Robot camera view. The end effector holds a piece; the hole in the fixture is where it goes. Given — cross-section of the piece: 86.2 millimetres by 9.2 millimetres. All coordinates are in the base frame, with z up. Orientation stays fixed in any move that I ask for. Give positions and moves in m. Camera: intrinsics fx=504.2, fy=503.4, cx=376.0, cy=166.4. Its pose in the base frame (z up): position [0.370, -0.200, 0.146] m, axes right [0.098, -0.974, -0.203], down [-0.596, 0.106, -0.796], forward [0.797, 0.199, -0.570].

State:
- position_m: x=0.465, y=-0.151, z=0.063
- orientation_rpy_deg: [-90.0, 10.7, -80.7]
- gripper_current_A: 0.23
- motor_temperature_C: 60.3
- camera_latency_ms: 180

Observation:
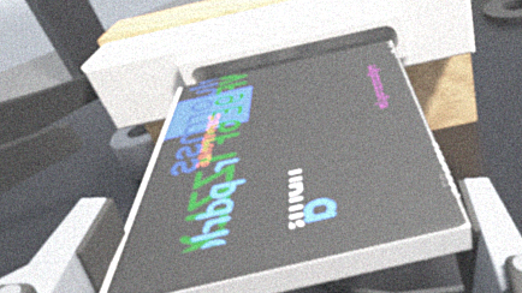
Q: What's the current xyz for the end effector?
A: x=0.465, y=-0.151, z=0.063
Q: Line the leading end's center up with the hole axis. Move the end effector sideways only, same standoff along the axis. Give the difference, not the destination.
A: x=0.000, y=-0.001, z=-0.001
